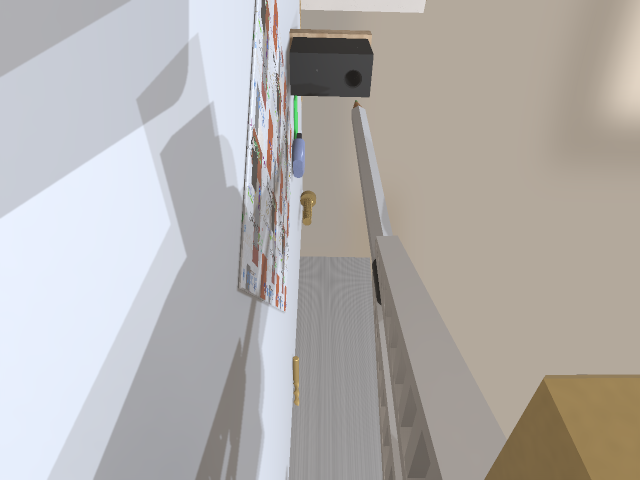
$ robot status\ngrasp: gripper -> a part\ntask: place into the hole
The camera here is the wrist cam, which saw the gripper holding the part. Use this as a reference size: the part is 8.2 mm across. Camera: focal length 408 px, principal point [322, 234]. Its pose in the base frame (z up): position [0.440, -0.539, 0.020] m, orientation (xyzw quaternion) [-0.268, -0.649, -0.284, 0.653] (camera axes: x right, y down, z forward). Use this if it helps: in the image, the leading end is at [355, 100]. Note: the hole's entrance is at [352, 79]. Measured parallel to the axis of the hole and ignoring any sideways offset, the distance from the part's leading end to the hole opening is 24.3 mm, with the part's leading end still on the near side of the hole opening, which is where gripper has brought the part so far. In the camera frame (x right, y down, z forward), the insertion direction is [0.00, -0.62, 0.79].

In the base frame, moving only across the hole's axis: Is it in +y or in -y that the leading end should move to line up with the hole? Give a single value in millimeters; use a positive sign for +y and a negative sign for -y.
-4.1
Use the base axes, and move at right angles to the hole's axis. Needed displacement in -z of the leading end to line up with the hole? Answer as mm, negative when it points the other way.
0.5
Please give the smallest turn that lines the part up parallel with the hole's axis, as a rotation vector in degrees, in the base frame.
[0, 0, 0]
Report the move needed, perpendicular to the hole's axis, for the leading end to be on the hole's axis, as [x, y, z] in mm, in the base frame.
[-0.6, -4.1, -0.5]
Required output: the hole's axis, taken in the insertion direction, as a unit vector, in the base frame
[-0.99, 0.13, 0.00]
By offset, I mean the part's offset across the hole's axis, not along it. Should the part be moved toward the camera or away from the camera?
toward the camera
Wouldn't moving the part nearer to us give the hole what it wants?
Yes
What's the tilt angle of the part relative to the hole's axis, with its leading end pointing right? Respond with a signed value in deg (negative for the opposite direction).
0
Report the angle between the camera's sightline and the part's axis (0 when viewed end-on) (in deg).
21°
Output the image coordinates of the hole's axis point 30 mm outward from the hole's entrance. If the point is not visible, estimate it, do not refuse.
[356, 97]
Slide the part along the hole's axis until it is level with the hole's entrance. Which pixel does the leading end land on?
[353, 86]
